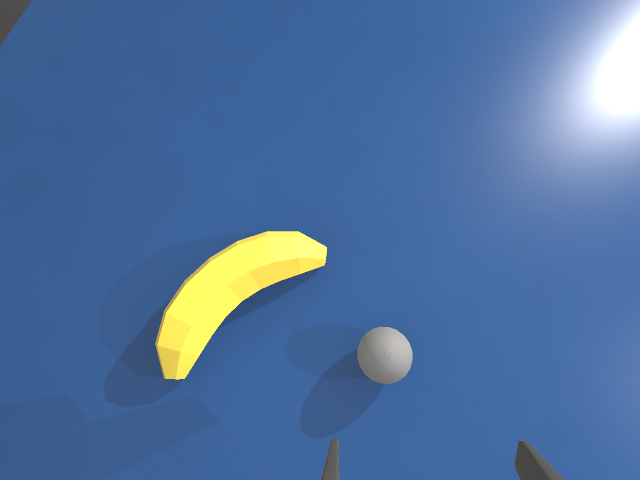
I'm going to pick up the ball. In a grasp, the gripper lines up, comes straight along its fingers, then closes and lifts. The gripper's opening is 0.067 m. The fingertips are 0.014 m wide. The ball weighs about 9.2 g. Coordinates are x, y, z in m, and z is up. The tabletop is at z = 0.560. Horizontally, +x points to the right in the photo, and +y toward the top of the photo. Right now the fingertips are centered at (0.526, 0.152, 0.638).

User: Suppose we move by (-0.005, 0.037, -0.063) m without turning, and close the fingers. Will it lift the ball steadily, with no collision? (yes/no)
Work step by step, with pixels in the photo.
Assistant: Open fingertips: (325, 354) and (443, 355)
Their height above the table: 0.014 m
Way in: clear.
The fingers overlap it by 0.016 m from their tips.
Width at the pads: 0.030 m
Once gripped, the pads press on it head-on.
Weight: about 9.2 g
Center of mass: (384, 354)
The pads can hold that.
Answer: yes

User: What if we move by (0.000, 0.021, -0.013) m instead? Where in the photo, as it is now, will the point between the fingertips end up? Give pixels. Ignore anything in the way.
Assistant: (414, 389)

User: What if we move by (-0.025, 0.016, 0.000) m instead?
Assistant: (360, 405)

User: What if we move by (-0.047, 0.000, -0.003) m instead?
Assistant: (302, 449)

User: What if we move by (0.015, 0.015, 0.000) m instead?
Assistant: (461, 409)
